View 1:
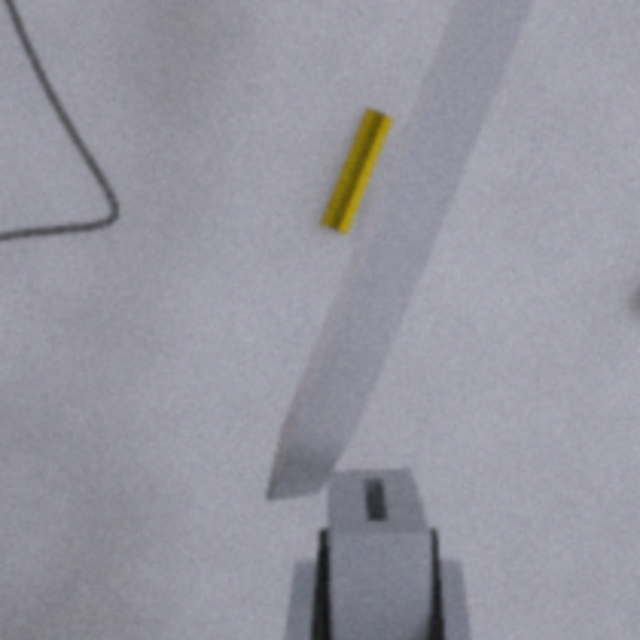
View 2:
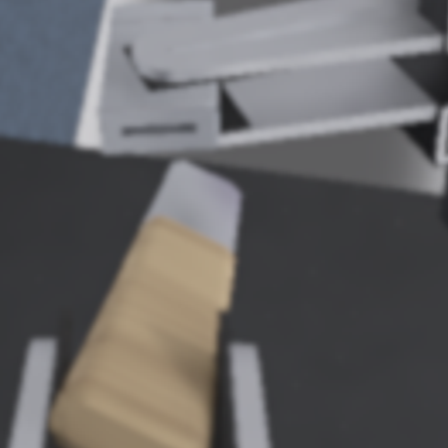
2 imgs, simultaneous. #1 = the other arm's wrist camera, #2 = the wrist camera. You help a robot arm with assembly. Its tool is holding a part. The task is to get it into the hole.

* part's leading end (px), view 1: (293, 495)
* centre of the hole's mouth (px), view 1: (375, 498)
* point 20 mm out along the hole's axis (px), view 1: (372, 335)
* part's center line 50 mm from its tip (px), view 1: (467, 73)
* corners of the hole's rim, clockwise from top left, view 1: (363, 478), (381, 478), (388, 521), (367, 521)
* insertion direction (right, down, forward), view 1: [0.03, 0.97, 0.22]
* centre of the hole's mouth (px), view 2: (158, 129)
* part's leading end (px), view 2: (207, 174)
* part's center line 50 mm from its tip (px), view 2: (192, 226)
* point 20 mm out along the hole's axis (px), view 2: (155, 182)
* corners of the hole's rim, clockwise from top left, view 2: (120, 126), (196, 123), (197, 132), (121, 136)
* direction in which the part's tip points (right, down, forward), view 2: [0.20, -0.15, 0.97]
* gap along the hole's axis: 3.9 mm
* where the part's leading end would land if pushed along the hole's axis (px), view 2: (207, 164)
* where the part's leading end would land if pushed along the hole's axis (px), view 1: (294, 529)
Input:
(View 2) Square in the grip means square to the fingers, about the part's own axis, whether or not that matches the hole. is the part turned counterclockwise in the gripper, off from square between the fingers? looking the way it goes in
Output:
no
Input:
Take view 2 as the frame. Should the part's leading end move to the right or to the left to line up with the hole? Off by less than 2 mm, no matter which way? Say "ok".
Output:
left
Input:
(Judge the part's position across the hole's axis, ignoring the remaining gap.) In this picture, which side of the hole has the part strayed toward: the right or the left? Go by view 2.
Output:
It has strayed toward the right.
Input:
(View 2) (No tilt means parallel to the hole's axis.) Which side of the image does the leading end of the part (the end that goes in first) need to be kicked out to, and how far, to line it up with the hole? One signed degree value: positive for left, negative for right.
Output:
4.0°
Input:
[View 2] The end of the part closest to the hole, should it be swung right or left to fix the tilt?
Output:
It should be swung left.
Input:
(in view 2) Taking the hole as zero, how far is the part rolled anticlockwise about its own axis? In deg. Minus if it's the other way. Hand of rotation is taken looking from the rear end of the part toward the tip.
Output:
-28.5
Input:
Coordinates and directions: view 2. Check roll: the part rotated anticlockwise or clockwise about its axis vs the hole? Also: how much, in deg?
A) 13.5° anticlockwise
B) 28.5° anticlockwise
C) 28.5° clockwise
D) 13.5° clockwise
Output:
C
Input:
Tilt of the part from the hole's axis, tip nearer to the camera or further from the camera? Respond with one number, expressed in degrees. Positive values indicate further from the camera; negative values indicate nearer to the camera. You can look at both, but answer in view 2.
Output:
23.6
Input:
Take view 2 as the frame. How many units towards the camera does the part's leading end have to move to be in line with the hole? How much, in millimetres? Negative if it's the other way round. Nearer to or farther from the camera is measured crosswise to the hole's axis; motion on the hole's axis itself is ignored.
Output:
8.7
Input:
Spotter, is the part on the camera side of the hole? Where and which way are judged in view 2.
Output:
No
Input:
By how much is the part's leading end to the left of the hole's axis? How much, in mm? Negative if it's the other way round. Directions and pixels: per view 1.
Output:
9.5
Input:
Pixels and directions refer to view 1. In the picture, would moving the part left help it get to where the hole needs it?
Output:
No
